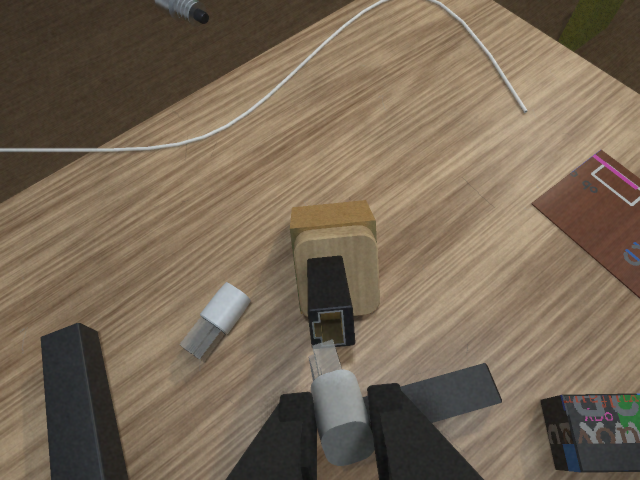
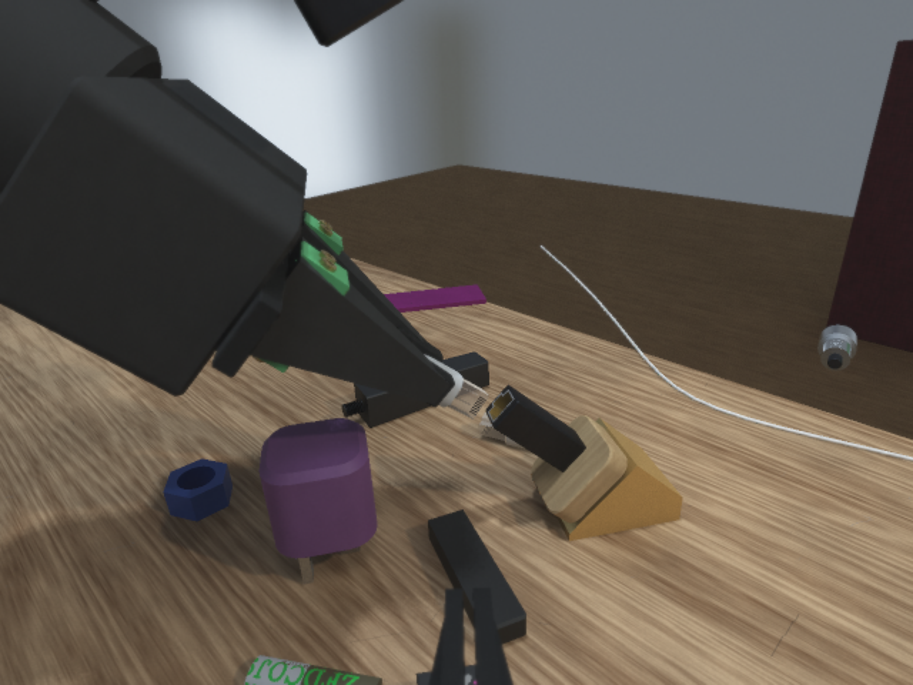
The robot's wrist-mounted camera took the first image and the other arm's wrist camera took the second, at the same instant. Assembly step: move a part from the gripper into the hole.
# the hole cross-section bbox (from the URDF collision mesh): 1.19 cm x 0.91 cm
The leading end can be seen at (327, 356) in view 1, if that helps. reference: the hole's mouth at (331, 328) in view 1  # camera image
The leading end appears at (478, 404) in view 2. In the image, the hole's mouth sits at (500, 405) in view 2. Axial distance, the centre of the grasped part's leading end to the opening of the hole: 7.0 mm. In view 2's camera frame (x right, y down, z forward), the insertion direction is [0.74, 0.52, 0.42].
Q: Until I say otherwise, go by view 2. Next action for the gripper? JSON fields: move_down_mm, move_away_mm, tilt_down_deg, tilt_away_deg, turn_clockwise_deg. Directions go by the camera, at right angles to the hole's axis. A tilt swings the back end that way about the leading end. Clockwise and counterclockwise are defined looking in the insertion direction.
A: {"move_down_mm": -4.6, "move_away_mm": -3.8, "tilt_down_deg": -4, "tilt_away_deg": 5, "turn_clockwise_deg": 10}
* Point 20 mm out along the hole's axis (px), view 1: (336, 367)
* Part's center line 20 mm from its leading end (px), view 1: (338, 403)
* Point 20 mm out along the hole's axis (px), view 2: (464, 381)
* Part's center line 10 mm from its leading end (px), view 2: (460, 394)
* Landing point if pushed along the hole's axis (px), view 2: (490, 412)
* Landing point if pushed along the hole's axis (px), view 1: (326, 343)
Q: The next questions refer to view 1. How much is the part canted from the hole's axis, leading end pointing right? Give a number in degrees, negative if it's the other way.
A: -6
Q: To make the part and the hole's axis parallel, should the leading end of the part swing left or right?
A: Right
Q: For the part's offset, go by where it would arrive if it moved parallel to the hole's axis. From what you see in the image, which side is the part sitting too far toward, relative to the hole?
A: The left
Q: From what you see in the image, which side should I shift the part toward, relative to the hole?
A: The right
